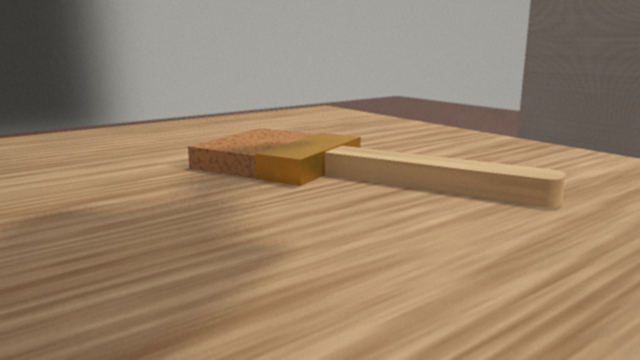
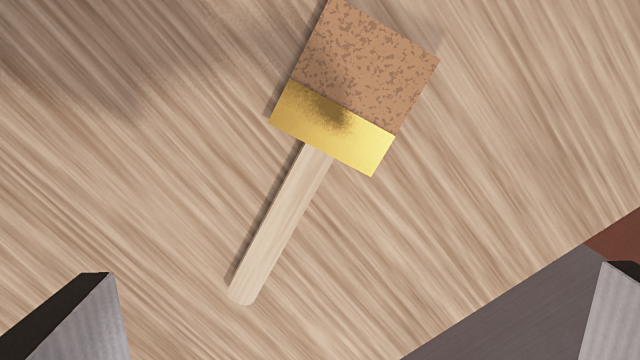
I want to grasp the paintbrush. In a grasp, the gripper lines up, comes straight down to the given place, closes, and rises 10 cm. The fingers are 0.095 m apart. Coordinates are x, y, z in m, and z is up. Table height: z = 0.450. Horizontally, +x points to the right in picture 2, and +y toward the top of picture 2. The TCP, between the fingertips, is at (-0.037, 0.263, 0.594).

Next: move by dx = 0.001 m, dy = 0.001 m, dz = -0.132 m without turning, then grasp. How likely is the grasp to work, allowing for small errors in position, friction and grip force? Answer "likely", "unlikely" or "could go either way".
could go either way
